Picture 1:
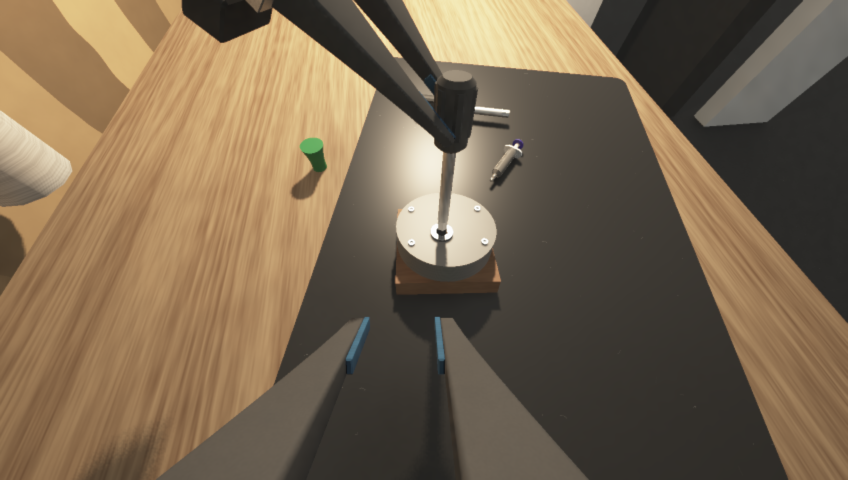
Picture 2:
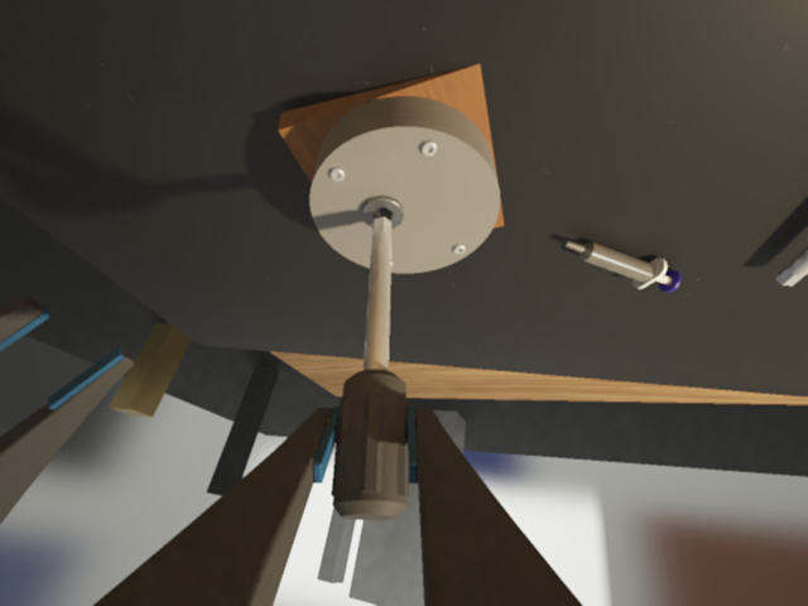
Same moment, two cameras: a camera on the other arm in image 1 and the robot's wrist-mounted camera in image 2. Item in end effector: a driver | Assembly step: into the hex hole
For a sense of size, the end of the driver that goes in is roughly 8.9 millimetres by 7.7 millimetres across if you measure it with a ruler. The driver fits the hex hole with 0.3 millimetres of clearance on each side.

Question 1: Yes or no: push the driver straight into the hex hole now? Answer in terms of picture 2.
Yes. It's lined up and straight, so push it straight in.
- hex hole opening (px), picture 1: (441, 231)
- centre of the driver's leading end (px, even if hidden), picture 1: (442, 227)
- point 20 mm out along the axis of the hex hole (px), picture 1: (443, 215)
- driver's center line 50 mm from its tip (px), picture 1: (446, 181)
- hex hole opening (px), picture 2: (382, 216)
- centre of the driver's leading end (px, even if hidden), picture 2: (382, 223)
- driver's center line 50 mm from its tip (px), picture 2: (378, 312)
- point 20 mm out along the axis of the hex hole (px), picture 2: (381, 247)
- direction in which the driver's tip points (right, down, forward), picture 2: [0.00, -0.82, 0.57]
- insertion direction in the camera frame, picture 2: [0.00, -0.82, 0.57]
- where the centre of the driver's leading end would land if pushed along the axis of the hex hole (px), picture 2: (382, 215)
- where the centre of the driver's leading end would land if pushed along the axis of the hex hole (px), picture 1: (441, 231)
